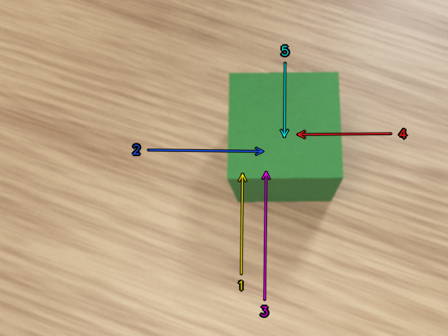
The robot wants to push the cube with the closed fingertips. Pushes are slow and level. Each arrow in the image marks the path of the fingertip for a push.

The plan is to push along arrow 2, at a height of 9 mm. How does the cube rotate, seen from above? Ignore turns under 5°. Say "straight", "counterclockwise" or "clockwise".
straight

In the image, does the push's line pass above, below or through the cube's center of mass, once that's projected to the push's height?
Through it

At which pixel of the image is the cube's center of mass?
(284, 142)

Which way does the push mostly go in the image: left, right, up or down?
right
